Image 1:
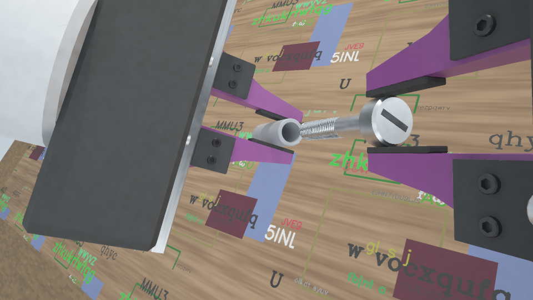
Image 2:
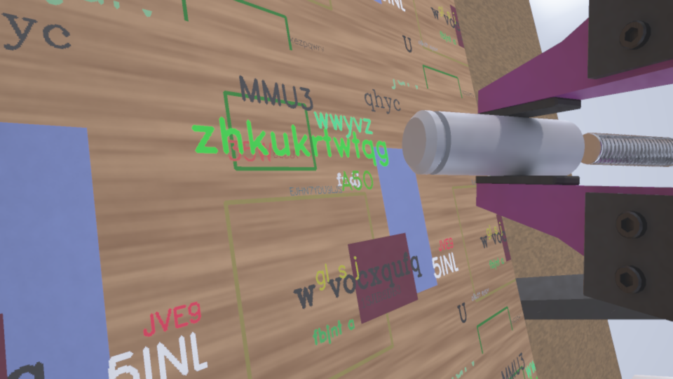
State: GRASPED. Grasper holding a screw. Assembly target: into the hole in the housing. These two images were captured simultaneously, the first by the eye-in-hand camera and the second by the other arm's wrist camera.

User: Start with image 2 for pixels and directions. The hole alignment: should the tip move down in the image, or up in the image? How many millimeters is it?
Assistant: 0 mm
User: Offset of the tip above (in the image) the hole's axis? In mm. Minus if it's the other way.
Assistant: 0
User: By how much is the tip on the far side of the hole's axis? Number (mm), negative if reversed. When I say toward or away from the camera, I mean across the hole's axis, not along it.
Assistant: 2
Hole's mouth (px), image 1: (291, 132)
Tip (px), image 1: (306, 131)
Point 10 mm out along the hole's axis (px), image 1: (300, 131)
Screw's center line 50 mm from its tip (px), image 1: (385, 121)
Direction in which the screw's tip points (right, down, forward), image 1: [-0.37, 0.02, 0.93]
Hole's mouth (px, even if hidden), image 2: (561, 148)
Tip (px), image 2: (587, 148)
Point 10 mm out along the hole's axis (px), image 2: (594, 150)
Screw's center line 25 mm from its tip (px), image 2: (658, 151)
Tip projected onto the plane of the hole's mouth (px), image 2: (553, 147)
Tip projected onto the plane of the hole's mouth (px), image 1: (295, 132)
